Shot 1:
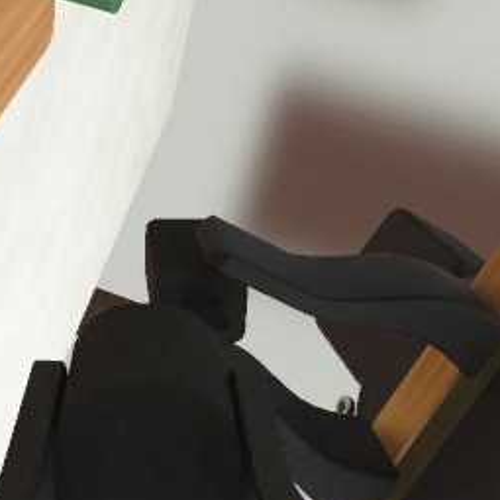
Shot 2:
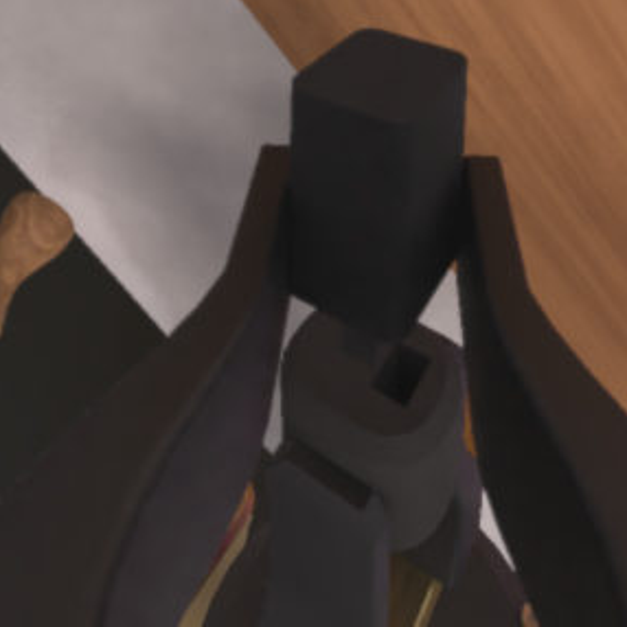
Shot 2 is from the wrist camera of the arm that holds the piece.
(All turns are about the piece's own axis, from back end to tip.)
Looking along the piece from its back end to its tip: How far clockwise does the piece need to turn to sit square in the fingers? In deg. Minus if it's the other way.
-28
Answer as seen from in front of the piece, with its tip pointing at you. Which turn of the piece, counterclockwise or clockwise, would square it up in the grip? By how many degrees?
Clockwise, 28 degrees
